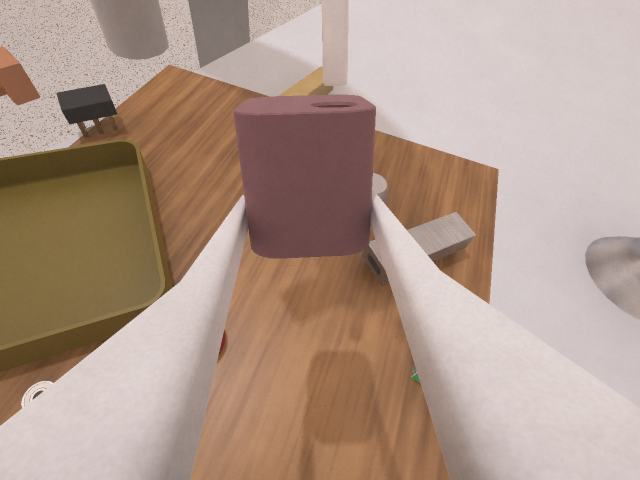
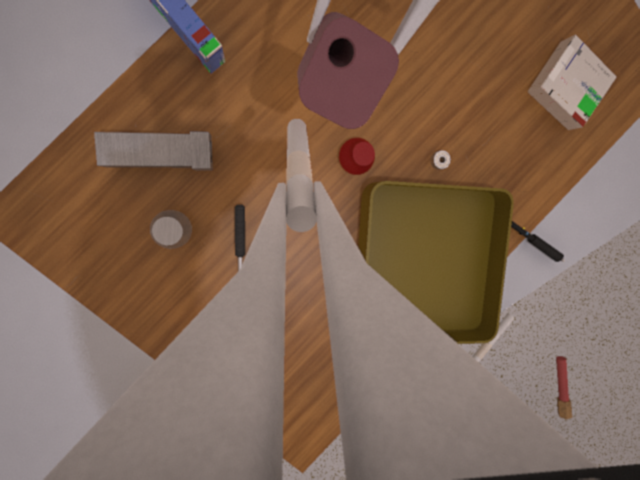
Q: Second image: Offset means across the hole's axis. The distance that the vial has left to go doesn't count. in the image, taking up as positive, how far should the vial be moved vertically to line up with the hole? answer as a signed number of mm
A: +28.2 mm
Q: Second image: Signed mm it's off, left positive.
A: 18.6 mm
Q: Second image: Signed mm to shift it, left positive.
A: -18.6 mm
